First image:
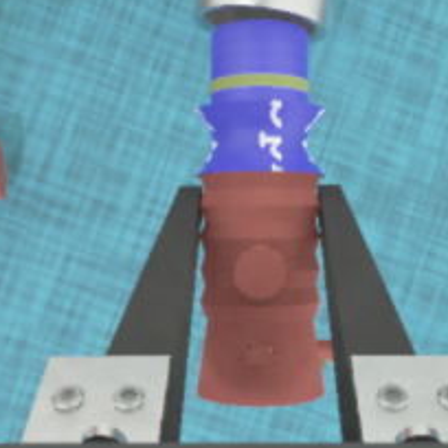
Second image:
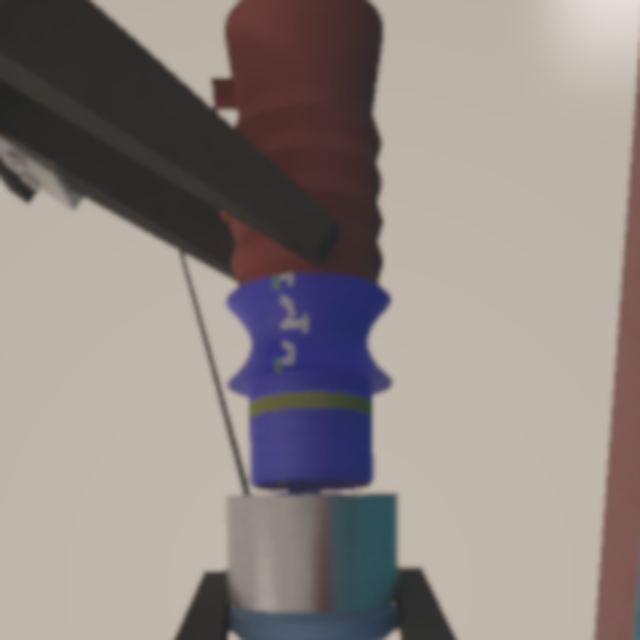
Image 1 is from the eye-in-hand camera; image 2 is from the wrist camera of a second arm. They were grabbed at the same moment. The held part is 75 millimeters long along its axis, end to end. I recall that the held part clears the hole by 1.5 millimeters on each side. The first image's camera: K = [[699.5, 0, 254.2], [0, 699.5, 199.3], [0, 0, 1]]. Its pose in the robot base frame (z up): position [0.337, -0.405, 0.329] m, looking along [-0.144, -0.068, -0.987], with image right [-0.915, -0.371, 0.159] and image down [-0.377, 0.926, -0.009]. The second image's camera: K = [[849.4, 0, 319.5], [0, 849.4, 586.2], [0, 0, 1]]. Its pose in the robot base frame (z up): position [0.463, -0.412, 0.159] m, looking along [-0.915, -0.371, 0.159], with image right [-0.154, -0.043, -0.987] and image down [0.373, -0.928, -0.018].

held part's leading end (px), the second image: x=312, y=486
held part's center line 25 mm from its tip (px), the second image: x=309, y=335
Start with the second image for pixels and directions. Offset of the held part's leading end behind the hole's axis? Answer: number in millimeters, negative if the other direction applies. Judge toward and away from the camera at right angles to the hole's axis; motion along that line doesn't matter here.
0.1
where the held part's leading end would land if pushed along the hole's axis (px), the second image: x=312, y=494
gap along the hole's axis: 1.3 mm
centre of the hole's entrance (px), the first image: x=259, y=27
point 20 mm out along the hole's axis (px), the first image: x=248, y=120
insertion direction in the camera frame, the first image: [0.12, -0.99, 0.04]
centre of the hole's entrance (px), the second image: x=311, y=494
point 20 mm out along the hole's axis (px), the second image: x=309, y=370
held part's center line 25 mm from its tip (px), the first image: x=259, y=151
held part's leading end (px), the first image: x=259, y=33
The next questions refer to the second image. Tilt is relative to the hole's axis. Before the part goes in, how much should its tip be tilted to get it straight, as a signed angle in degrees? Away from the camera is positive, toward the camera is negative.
+7.1°
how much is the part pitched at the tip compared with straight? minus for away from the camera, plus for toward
+7.1°
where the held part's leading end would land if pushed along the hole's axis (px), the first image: x=260, y=27
